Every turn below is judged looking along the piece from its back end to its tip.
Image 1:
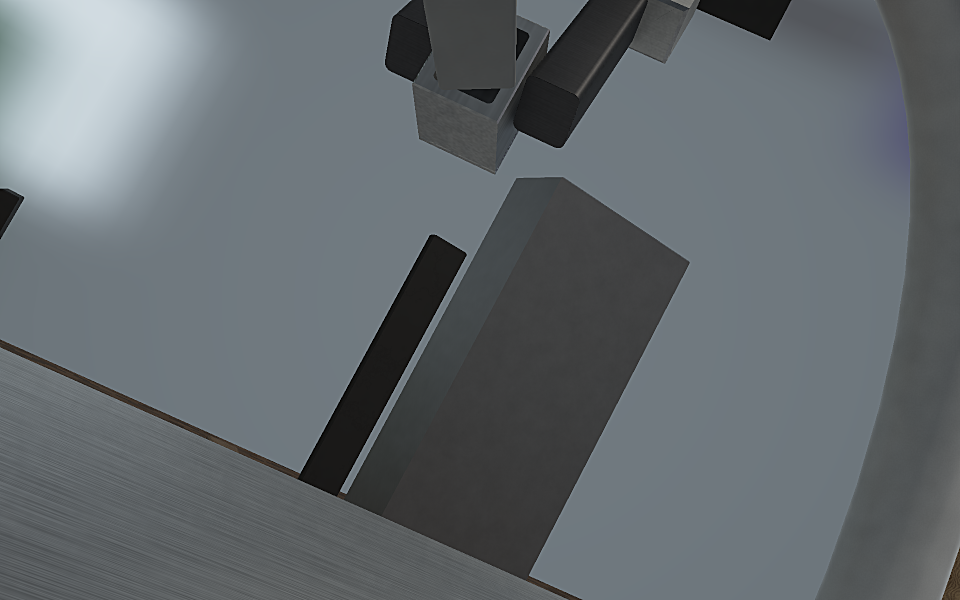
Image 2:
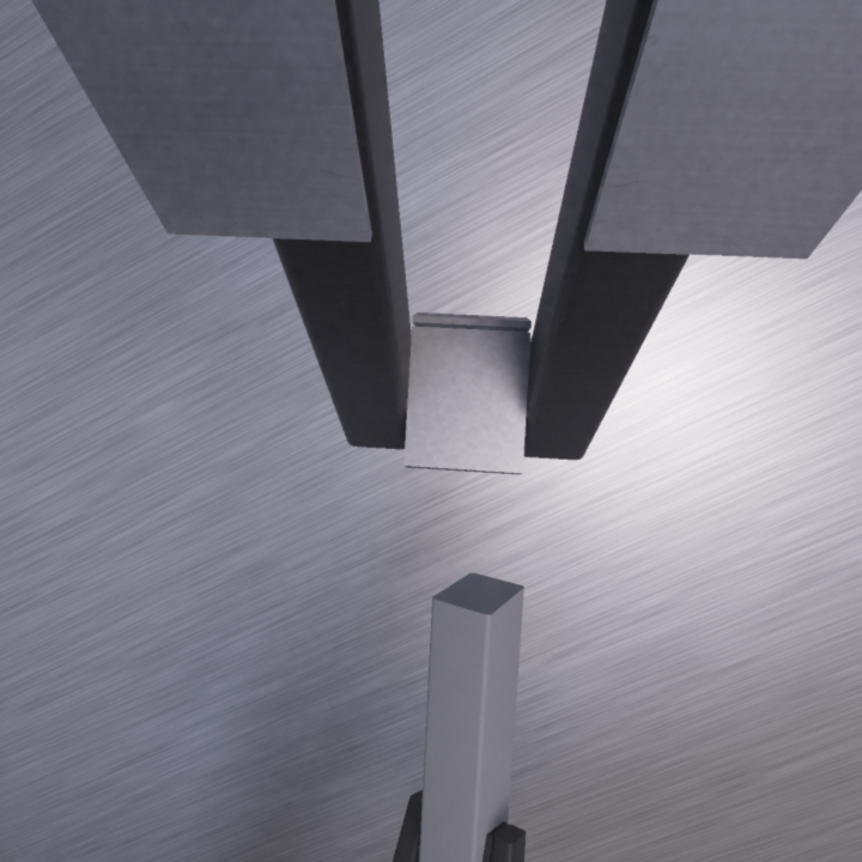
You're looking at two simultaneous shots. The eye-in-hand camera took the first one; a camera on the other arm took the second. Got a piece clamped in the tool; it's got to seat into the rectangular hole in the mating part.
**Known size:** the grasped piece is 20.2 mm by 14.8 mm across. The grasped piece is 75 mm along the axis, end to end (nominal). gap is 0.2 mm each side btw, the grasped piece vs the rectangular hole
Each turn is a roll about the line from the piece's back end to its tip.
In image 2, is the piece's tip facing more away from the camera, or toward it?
Toward
